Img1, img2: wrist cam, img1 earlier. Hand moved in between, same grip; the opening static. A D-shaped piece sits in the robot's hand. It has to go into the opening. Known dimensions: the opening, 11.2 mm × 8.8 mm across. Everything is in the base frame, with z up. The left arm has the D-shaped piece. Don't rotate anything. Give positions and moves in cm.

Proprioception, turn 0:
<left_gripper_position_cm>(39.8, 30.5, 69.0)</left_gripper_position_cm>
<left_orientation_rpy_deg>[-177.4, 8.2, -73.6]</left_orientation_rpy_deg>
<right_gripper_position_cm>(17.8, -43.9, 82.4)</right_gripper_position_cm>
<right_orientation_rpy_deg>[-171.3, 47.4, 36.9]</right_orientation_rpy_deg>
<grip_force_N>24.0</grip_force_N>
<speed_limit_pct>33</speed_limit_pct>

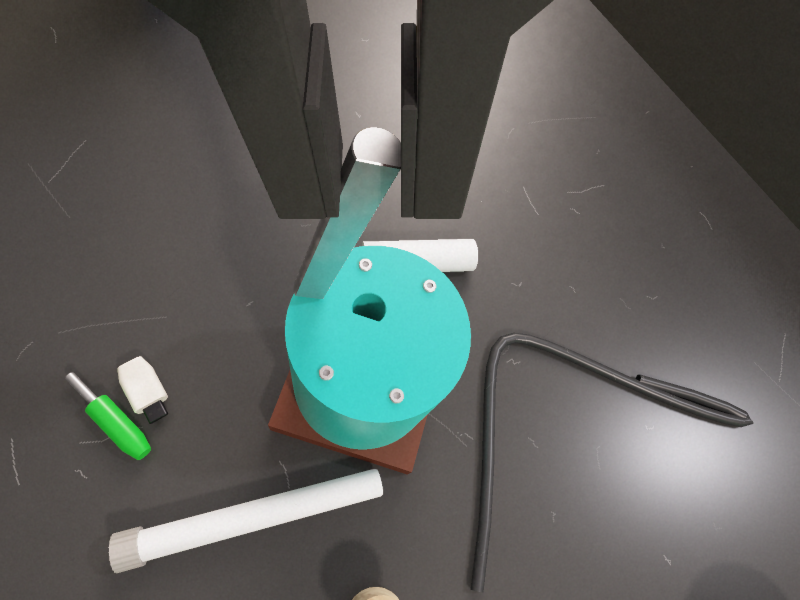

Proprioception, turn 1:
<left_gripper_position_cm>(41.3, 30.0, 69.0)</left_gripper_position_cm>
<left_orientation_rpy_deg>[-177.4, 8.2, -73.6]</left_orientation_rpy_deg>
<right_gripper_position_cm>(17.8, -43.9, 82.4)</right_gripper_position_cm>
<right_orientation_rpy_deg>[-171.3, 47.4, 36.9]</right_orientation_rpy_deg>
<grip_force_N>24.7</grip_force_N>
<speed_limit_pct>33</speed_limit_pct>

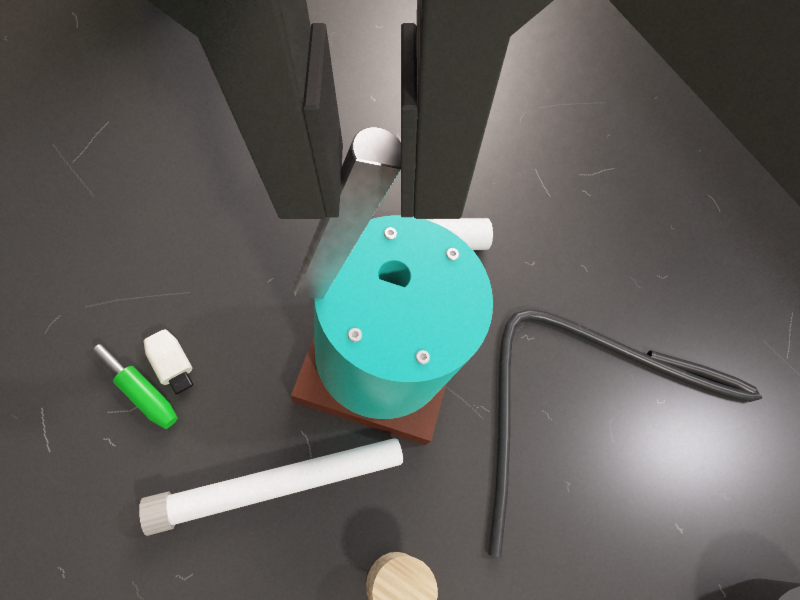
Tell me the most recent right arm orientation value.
[-171.3, 47.4, 36.9]
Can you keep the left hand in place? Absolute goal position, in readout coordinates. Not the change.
(41.3, 30.0, 69.0)
